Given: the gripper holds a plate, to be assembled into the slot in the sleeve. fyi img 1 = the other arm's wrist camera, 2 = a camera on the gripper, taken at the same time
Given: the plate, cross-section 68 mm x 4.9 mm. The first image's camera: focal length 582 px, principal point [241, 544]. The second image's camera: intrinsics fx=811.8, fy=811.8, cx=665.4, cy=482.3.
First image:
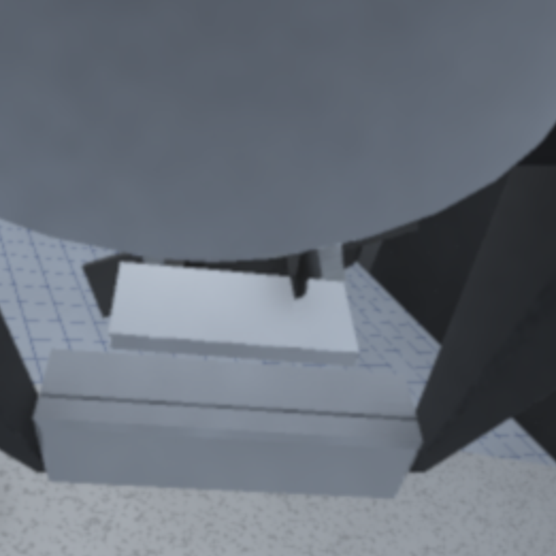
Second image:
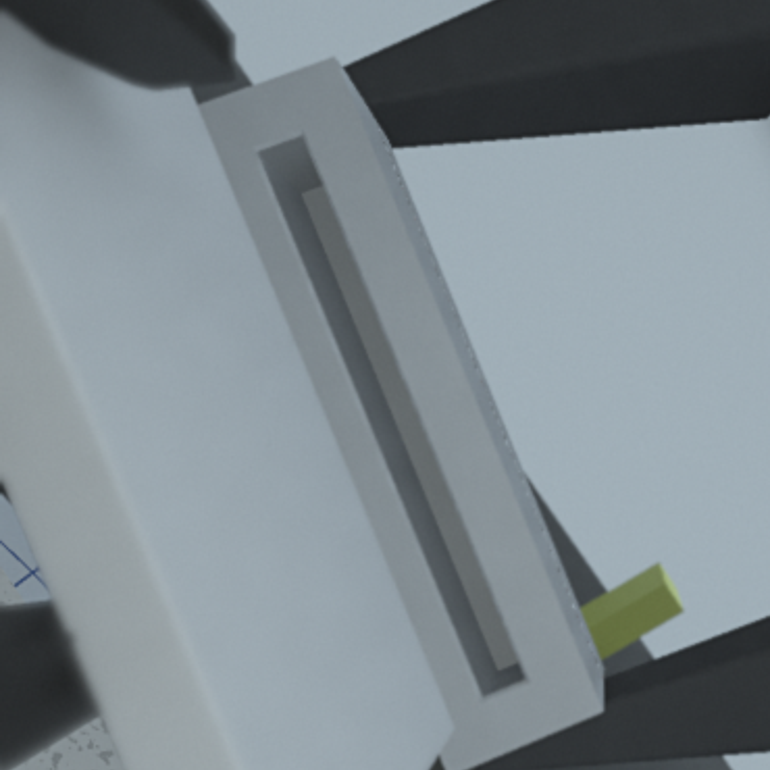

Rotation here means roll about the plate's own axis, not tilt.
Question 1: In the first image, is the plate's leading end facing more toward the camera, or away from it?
toward

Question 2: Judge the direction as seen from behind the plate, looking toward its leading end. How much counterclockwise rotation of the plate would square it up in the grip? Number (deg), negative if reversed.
-22

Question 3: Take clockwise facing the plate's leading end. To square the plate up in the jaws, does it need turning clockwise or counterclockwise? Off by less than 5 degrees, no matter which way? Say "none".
counterclockwise
